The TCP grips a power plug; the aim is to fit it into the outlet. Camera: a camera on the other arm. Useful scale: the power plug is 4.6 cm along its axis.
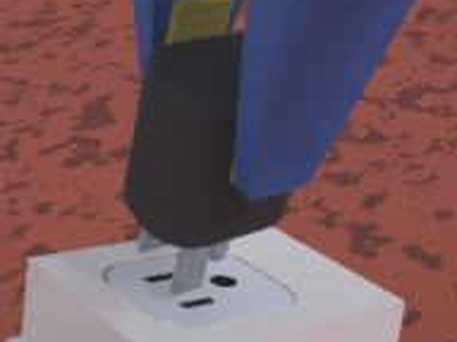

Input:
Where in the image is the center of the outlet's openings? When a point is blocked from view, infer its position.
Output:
(199, 285)

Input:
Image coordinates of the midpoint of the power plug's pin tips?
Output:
(190, 262)

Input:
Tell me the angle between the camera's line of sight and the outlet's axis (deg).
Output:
66°

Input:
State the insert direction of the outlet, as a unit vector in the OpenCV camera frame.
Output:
[-0.13, 0.96, 0.26]

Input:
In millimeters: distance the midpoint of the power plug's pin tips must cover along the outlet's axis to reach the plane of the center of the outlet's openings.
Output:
5.6 mm

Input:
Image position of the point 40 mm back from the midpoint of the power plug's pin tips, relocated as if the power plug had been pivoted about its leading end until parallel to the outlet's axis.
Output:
(213, 66)

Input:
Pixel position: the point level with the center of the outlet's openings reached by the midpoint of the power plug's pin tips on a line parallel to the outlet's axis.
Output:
(187, 288)

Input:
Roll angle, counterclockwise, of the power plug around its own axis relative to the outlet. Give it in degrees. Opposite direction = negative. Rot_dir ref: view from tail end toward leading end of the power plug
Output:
0

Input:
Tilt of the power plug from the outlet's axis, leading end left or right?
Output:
Left

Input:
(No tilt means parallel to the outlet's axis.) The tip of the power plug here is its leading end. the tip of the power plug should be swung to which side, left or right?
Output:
right

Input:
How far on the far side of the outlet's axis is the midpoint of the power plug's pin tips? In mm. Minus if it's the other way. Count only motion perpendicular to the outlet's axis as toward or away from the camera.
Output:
-1.9

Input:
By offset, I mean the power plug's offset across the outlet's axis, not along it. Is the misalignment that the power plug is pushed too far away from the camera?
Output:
No

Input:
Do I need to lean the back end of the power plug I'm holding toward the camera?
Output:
No.

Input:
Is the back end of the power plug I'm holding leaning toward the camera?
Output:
Yes.

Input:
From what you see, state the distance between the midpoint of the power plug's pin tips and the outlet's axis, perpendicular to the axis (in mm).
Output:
3.1 mm
